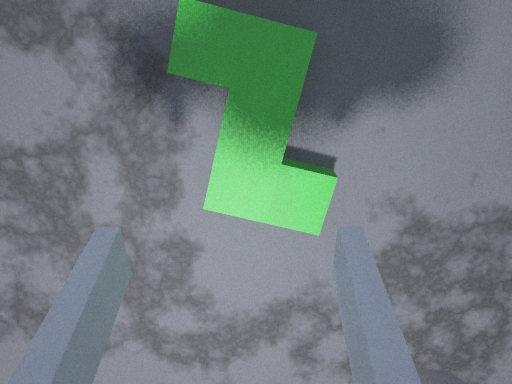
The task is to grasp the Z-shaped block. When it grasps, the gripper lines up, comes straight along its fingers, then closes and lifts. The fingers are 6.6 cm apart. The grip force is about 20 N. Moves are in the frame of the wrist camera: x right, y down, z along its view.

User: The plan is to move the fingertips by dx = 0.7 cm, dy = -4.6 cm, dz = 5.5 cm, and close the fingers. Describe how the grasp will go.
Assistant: It's held firmly, and lifts cleanly.

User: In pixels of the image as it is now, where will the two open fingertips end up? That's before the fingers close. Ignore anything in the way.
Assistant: [179, 131] and [325, 130]

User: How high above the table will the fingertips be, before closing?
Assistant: 0.8 cm
